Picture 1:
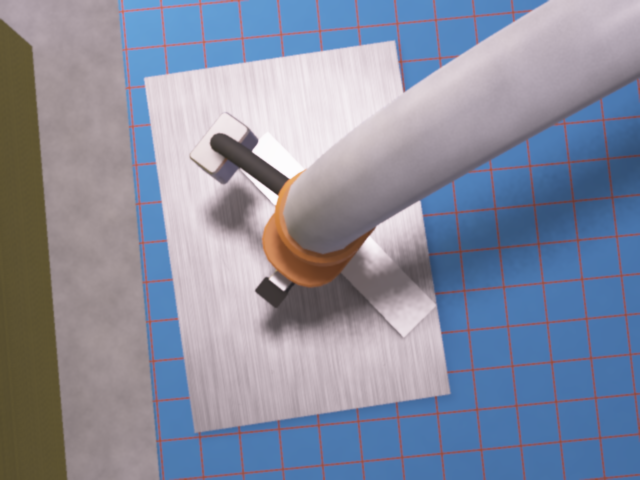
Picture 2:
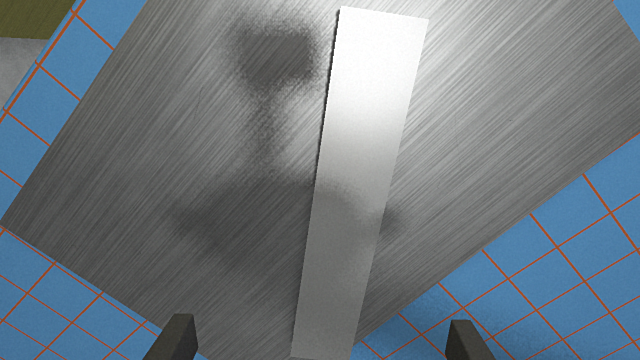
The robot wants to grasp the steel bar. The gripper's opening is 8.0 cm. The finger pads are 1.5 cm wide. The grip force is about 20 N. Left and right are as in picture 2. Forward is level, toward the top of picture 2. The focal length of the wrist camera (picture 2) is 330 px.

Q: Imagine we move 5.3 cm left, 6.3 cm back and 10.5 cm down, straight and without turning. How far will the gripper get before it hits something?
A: About 11.1 cm

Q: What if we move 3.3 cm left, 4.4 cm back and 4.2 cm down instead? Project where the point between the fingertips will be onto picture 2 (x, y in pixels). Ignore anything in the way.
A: (253, 334)

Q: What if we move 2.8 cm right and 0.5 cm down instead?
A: (405, 322)

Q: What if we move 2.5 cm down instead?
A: (322, 283)

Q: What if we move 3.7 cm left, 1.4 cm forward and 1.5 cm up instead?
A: (180, 335)

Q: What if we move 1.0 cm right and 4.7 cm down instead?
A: (344, 251)

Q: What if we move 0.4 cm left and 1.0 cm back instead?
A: (309, 358)
